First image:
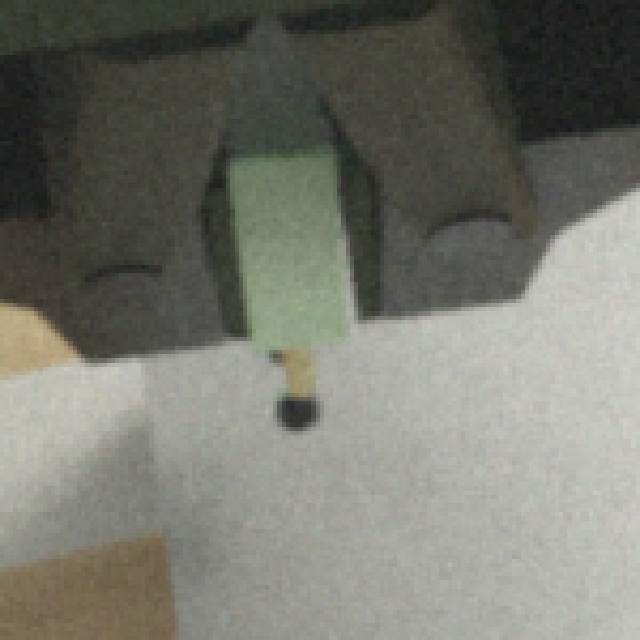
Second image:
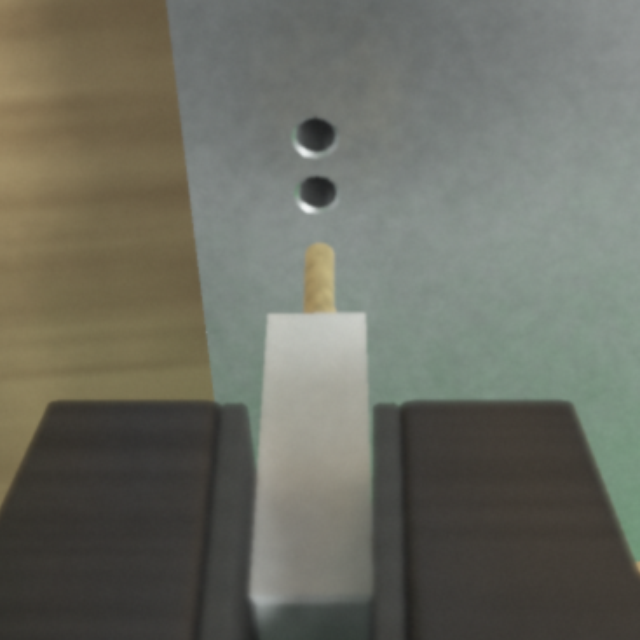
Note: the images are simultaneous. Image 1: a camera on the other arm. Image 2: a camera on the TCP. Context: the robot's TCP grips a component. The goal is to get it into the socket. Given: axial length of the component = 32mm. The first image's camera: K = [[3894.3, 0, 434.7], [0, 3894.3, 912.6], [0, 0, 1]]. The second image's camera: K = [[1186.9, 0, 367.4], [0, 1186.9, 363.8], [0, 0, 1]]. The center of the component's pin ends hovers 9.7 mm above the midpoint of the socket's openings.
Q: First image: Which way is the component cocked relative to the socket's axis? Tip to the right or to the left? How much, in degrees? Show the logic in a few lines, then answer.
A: Tip at (296, 349)
30 mm back along its center line: (270, 91)
If it were straight, that would be at (259, 90)
The difference has a component of 10.7 px to the right
At about 17.41 px/mm, that's 10.7 / 17.41 = 0.6 mm
Its rear end leans asin(0.6 / 30) = 1° that way, so its tip points to the left
Final answer: left, 1°
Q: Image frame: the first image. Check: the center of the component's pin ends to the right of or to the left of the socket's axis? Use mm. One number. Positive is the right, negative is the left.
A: 0.5
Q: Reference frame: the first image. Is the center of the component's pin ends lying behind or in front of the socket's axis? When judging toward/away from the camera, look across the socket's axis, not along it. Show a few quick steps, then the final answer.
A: The first image: tip at (296, 349), socket at (291, 376)
The second image: tip at (320, 282), socket at (316, 166)
Let g be the gap along the axis, d the offset away from the first image's camera, and s the offset to the right in the first image
s ≈ 0.5 mm
In the first image it looks 1.6 mm out along the axis: 0.49 g + 0.87 d = 1.6
In the second image it looks 8.2 mm out along the axis: 0.54 g - 0.84 d - 0.06 s = 8.2
Solving: g = 9.6 mm, d = -3.6 mm
Final answer: in front
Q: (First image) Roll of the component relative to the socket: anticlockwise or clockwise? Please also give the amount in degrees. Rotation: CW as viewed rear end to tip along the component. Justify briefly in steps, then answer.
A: Across its tip, its midline runs from (281, 351) to (310, 347)
Matched to the socket, that would run from (281, 351) to (310, 347)
So it's rolled about 0°
Final answer: 0°
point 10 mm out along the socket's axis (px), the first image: (280, 300)
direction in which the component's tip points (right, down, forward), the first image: [0.02, 0.36, 0.93]
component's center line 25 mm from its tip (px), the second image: (316, 560)
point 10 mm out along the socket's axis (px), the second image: (311, 245)
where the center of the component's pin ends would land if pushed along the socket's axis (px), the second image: (324, 205)
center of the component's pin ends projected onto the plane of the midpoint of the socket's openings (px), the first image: (306, 421)
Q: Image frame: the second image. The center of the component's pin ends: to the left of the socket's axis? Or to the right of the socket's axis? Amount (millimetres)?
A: right, 0.8 mm
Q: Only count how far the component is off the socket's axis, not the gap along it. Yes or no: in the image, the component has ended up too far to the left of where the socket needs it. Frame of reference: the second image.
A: No
